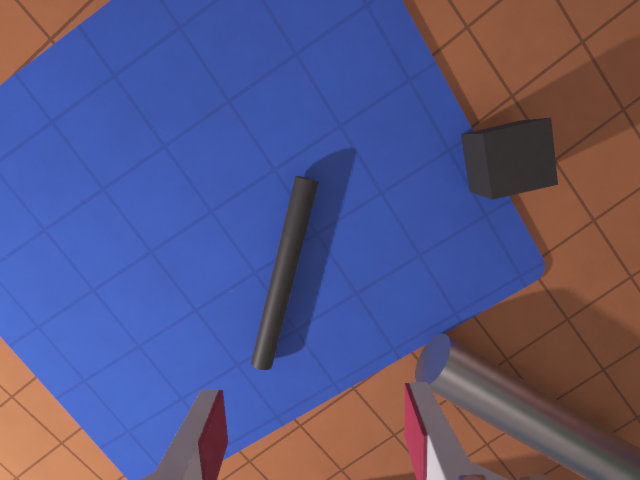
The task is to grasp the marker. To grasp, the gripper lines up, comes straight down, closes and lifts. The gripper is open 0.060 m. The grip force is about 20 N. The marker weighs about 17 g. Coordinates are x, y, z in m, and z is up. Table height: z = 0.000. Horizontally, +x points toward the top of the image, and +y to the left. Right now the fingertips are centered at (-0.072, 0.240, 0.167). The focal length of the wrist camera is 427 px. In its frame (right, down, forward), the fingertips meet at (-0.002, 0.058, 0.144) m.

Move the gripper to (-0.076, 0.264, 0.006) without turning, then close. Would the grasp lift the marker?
Yes.

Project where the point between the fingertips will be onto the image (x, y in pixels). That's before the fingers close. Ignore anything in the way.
(284, 275)

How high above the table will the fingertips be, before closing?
0.006 m

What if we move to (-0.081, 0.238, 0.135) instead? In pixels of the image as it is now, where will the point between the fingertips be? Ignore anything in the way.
(321, 384)

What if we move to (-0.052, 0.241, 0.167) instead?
(313, 358)

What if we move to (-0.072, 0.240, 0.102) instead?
(316, 329)

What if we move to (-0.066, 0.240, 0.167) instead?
(314, 397)

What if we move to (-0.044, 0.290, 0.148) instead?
(179, 313)

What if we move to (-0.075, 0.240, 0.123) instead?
(316, 355)

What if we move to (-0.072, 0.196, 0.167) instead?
(445, 412)
